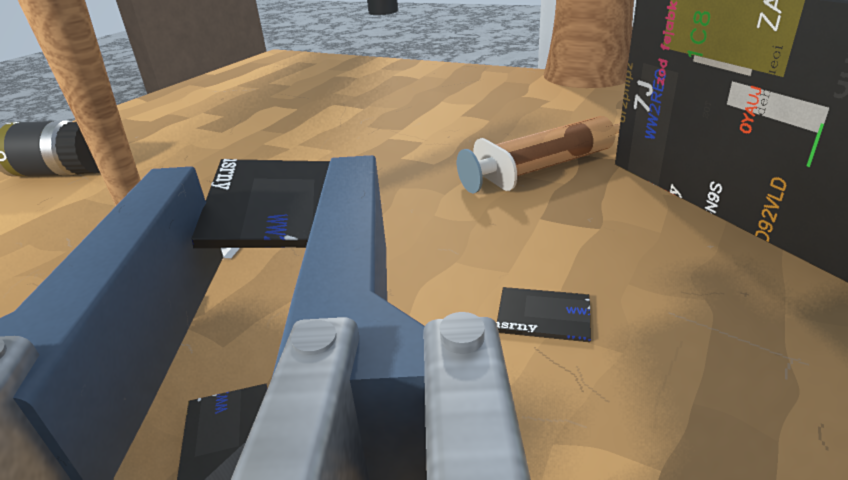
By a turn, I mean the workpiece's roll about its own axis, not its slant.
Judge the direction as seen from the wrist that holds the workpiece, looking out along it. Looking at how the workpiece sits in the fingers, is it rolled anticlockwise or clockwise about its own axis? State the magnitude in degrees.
9° clockwise

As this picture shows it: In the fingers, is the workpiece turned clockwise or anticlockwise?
clockwise

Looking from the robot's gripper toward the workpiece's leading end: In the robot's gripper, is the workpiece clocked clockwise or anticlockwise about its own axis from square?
clockwise

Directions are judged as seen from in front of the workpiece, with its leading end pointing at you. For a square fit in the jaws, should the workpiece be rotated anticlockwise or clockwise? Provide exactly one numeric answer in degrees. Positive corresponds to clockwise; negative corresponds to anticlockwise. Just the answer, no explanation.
9
